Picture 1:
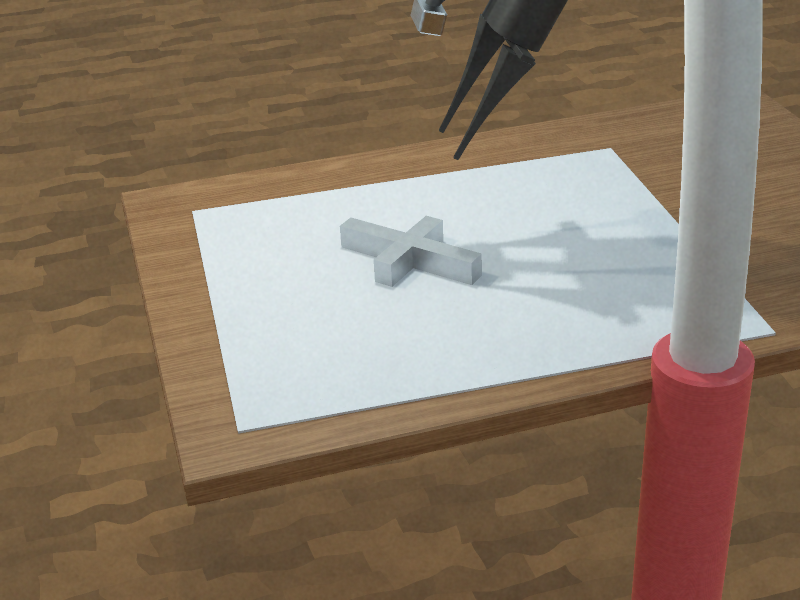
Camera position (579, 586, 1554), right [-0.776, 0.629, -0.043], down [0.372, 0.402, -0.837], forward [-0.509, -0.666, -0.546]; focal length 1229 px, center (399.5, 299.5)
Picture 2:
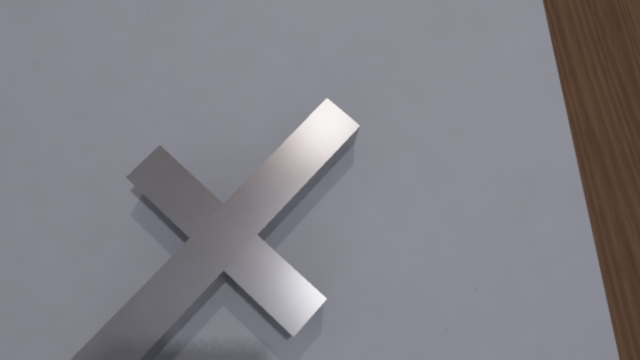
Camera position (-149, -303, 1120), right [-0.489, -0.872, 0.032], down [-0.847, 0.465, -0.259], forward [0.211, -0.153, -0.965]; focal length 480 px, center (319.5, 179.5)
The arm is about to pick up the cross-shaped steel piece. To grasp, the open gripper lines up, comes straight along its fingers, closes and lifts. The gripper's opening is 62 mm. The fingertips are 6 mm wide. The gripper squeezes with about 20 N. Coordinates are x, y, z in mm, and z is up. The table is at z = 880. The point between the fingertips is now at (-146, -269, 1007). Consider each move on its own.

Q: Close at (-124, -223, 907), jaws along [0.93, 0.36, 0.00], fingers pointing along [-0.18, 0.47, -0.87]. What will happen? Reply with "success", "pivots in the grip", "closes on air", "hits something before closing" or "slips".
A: slips

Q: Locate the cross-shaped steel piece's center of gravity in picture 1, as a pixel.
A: (409, 250)

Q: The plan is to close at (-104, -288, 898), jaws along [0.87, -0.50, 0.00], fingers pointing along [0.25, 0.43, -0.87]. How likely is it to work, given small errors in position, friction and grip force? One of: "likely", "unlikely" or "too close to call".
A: too close to call

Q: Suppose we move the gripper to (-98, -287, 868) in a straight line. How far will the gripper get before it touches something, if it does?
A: About 116 mm

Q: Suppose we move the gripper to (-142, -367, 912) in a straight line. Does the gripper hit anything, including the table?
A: No.

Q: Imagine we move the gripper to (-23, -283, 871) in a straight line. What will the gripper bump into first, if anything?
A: The table

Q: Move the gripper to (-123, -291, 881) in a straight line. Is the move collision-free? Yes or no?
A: No
